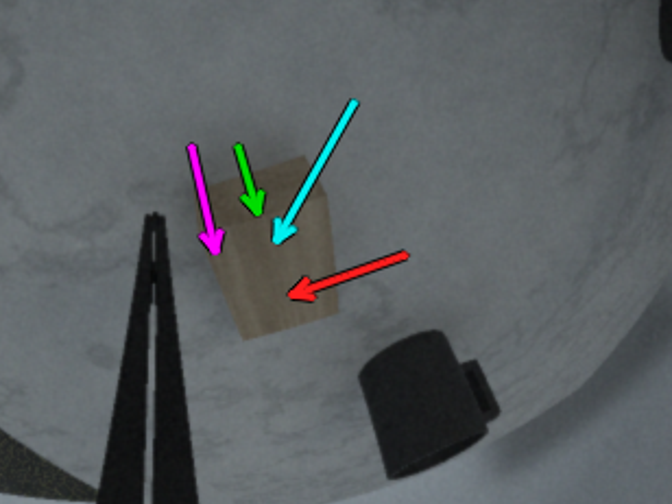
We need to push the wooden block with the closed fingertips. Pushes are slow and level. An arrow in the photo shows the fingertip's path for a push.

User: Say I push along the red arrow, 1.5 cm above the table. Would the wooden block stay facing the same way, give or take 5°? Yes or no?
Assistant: No
